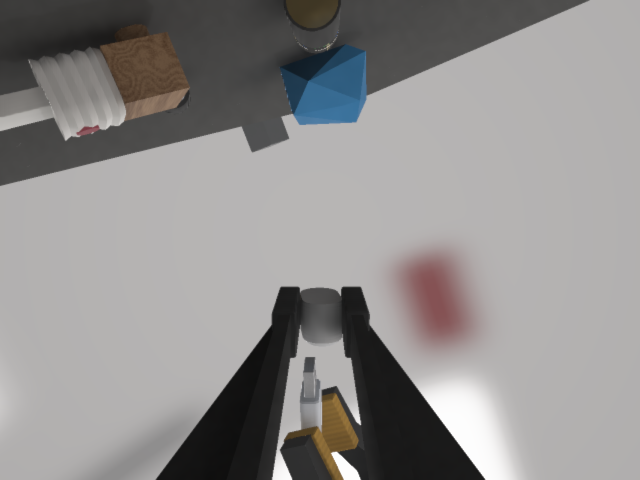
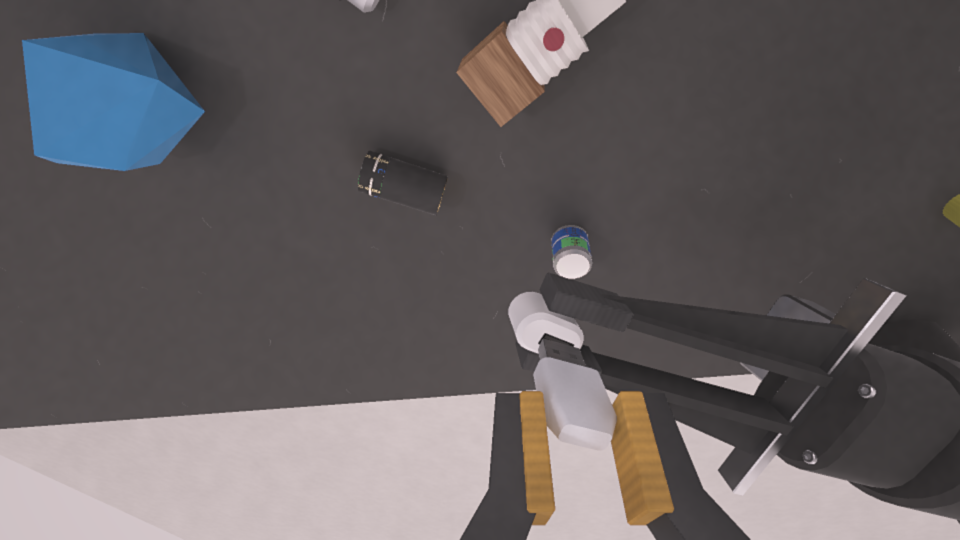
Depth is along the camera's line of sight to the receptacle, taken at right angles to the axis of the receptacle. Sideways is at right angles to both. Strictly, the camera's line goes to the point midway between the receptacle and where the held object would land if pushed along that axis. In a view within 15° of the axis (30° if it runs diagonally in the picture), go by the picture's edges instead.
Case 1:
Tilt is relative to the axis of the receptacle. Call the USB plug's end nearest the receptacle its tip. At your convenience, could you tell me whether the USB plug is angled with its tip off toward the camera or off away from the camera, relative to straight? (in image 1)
Toward
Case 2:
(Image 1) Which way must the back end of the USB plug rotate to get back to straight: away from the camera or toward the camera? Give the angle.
Toward the camera, 6°
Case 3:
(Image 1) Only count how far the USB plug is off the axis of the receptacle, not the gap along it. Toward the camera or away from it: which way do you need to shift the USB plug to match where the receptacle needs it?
Toward
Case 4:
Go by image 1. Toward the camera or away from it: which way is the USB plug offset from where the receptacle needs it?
Away
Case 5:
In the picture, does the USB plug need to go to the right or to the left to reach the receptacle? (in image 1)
It needs to go to the right.
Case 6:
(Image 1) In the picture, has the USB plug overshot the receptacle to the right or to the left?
It has overshot to the left.
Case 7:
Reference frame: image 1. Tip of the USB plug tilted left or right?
Left
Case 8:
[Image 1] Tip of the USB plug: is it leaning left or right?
Left.
